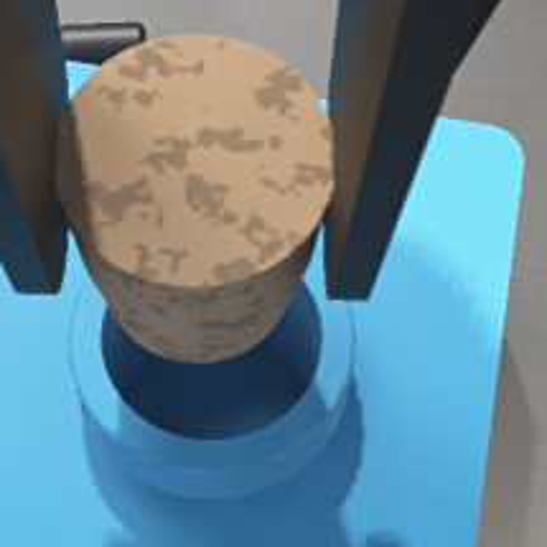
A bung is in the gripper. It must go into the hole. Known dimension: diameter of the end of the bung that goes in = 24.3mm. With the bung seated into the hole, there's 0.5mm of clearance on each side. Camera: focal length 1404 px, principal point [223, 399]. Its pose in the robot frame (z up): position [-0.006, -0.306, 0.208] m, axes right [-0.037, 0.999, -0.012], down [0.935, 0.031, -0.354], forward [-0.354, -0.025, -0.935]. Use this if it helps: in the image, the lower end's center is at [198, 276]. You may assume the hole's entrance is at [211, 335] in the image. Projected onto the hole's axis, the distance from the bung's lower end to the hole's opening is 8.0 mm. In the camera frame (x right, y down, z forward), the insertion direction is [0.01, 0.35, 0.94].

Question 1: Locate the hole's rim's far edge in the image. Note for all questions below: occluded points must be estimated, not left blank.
[205, 236]

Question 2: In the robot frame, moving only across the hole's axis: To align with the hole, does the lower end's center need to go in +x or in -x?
+x

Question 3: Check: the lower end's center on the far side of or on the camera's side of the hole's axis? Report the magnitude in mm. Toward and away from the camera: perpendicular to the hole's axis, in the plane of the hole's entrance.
far side, 3.7 mm

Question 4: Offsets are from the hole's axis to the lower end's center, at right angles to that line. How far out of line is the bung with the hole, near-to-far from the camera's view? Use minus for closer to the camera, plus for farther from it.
+3.7 mm

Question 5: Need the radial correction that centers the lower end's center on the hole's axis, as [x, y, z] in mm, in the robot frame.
[3.6, 1.4, 0.0]

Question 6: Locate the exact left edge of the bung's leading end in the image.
[105, 280]

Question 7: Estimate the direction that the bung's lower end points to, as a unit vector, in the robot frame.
[-0.04, -0.02, -1.00]

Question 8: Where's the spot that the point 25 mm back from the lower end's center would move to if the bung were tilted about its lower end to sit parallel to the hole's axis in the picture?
[190, 157]

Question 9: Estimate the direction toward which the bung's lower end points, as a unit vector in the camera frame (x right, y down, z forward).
[0.00, 0.32, 0.95]

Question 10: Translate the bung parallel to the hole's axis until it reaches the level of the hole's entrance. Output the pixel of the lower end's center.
[200, 306]

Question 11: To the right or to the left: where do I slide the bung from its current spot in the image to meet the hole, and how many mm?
To the right, 1.1 mm

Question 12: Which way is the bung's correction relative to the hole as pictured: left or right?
Right

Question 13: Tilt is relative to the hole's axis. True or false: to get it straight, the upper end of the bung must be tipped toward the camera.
False

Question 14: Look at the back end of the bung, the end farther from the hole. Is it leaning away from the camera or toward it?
Toward it

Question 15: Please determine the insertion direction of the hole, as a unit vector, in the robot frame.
[0.00, 0.00, -1.00]
